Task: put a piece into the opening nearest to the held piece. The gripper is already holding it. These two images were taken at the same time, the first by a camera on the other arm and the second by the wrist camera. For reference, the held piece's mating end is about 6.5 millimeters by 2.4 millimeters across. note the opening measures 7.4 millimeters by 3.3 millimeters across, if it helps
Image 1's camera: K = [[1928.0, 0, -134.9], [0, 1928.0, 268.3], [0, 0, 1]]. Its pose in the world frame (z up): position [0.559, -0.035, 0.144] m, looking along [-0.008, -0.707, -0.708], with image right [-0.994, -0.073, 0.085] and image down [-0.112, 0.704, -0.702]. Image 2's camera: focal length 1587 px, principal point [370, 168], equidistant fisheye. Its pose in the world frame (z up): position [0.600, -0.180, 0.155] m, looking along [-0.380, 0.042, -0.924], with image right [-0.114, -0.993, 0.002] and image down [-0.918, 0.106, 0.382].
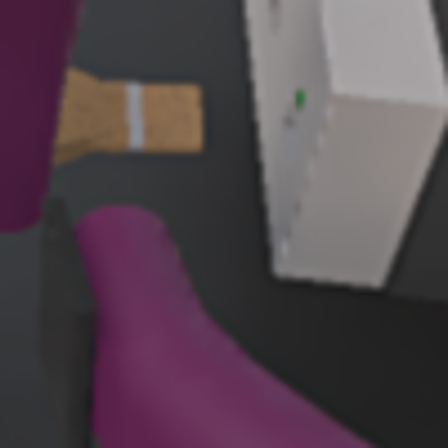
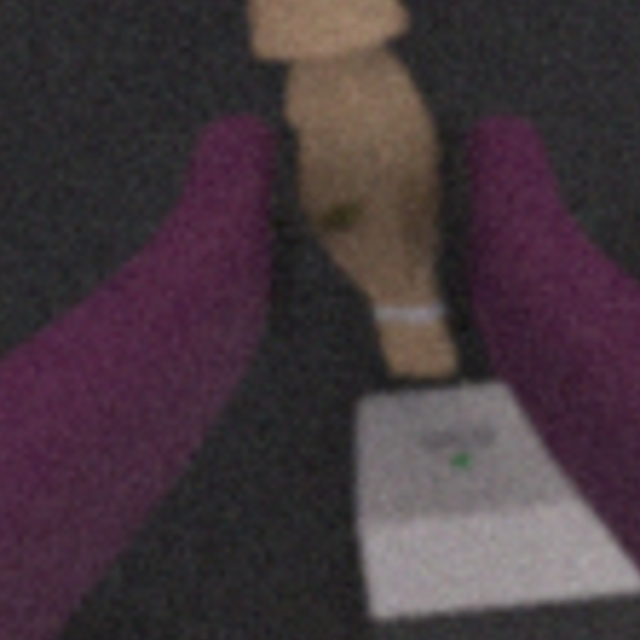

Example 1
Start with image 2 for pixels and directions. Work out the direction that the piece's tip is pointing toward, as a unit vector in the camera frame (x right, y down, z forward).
[0.25, 0.89, 0.37]

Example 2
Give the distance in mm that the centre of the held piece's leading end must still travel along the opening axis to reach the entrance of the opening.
10 mm

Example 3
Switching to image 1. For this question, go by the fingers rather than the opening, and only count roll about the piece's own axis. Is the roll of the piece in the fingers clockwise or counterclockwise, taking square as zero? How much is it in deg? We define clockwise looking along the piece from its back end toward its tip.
clockwise, 29 deg

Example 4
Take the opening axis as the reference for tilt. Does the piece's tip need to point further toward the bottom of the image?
Yes

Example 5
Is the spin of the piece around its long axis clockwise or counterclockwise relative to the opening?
clockwise

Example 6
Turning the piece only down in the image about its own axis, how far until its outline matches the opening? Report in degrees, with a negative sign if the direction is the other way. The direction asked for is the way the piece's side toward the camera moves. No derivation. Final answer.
-30

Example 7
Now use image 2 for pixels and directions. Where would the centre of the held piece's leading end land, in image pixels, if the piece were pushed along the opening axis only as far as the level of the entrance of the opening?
[433, 456]

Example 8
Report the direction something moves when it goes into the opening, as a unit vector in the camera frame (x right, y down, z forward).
[0.11, 0.92, 0.38]

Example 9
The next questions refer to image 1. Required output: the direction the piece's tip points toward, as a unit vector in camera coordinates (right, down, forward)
[0.99, 0.01, 0.11]

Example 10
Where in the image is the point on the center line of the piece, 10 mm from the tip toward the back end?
[94, 116]

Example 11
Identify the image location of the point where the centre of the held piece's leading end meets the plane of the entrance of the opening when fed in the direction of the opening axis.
[299, 130]

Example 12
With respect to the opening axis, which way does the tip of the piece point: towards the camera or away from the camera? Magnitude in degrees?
away, 6 deg

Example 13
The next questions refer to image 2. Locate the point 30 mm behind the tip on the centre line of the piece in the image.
[338, 66]

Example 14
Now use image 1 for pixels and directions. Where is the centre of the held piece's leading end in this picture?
[197, 119]

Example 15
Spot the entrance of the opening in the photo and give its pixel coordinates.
[290, 134]

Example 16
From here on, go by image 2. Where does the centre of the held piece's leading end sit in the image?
[423, 367]

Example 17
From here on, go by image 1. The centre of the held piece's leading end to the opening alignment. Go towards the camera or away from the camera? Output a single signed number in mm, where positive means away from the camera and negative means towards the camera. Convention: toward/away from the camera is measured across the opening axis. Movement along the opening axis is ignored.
4

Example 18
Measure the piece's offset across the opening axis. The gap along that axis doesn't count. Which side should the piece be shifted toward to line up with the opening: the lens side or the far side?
the far side

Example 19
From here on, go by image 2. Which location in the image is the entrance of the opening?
[459, 438]

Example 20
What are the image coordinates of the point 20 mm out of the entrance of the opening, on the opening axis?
[439, 251]

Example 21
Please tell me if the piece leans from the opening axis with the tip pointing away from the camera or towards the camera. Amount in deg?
0 deg
